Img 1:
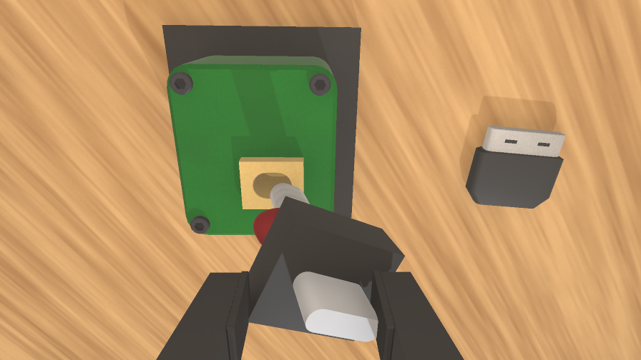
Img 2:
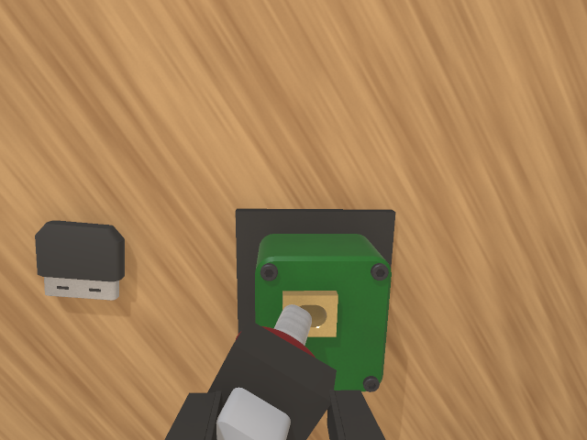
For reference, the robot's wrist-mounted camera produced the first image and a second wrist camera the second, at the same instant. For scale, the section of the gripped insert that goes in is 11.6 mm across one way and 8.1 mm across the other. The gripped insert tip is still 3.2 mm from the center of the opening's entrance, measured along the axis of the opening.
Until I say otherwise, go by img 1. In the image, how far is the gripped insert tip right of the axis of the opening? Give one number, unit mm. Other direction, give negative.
5.3
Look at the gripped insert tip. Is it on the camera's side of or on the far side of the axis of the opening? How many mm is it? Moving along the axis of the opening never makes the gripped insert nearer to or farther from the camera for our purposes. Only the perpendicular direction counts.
Far side, 0.8 mm
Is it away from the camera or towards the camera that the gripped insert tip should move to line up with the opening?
Towards
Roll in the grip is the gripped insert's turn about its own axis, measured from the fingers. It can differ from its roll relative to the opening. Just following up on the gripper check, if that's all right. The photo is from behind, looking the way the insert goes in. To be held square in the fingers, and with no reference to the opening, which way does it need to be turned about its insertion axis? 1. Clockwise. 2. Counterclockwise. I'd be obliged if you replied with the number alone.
2
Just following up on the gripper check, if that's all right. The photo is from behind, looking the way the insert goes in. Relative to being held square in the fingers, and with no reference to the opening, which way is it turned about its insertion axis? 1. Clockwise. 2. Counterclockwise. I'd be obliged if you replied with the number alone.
1
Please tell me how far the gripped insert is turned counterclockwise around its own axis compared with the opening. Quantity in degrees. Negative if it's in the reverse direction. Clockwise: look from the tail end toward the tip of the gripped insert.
-26
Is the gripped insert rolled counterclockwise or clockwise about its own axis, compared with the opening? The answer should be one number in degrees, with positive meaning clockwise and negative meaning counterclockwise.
26
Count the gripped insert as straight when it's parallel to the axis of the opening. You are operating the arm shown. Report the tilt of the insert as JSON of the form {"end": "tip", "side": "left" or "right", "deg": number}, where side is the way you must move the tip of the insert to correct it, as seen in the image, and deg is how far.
{"end": "tip", "side": "right", "deg": 14}
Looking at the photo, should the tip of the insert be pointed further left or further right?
It should be pointed further right.
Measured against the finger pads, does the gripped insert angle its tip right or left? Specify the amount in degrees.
Left, 14°
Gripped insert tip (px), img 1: (286, 195)
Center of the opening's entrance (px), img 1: (272, 186)
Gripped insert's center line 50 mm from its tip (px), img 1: (332, 296)
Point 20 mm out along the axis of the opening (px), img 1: (265, 215)
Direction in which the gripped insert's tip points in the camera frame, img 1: [-0.27, -0.38, 0.89]
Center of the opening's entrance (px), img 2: (309, 316)
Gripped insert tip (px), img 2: (297, 316)
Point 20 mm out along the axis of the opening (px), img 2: (315, 346)
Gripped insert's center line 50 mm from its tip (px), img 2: (256, 417)
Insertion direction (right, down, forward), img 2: [-0.04, -0.23, 0.97]
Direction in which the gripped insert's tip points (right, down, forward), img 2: [0.20, -0.23, 0.95]
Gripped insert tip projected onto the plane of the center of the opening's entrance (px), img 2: (296, 312)
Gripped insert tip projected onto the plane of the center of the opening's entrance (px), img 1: (287, 191)
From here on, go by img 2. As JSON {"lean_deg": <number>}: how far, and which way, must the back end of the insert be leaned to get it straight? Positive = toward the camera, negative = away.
{"lean_deg": -2}
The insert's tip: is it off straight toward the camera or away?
Away, by 2°.
